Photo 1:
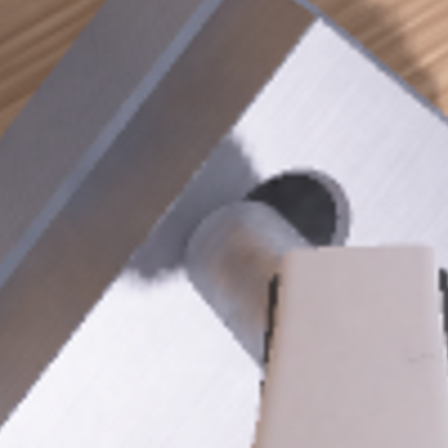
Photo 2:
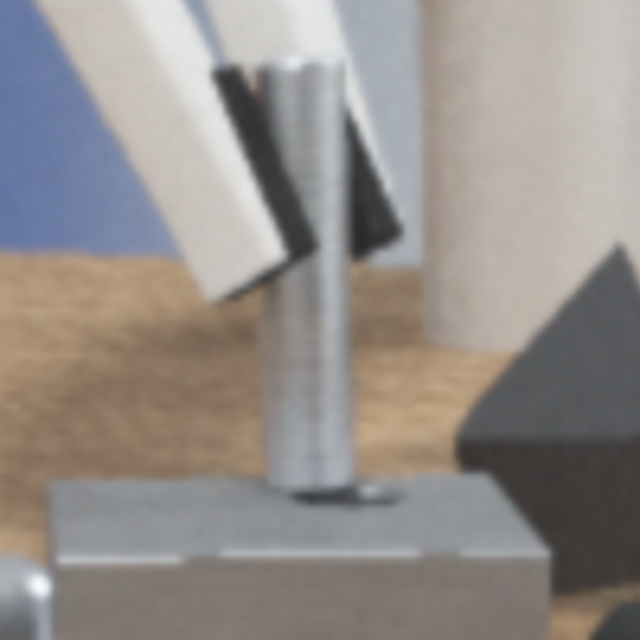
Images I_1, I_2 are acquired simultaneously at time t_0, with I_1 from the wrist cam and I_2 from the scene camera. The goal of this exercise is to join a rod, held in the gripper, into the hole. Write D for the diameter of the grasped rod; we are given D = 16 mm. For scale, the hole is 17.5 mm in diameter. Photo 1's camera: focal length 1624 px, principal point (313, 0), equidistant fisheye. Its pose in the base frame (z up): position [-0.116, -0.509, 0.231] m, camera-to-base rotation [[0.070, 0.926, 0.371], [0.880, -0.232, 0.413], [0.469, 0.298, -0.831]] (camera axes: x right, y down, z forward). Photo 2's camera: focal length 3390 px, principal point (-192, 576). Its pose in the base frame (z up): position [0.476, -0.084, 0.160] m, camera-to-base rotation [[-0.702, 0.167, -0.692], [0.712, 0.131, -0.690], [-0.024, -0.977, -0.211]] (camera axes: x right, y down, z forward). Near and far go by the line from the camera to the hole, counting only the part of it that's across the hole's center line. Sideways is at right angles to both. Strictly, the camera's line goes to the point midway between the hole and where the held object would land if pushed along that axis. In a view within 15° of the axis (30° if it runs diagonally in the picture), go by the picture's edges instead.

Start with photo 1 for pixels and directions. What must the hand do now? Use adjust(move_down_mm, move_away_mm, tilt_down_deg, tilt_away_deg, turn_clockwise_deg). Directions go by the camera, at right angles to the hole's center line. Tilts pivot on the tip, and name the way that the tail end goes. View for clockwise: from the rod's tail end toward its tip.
adjust(-6.8, 5.7, -2, 1, 0)
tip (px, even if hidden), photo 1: (234, 248)
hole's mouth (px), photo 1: (288, 234)
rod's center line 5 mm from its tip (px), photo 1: (248, 264)
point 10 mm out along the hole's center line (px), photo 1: (321, 263)
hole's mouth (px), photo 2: (349, 495)
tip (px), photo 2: (310, 487)
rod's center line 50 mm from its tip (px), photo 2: (302, 201)
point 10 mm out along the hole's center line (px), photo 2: (349, 439)
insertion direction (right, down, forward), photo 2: [0.02, 0.98, 0.21]
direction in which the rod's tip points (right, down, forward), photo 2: [0.06, 0.98, 0.19]
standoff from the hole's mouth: 0.4 mm
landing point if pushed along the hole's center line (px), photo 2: (310, 489)
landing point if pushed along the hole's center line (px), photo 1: (232, 247)

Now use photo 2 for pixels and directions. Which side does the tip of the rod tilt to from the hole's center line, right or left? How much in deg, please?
right, 2.1 degrees
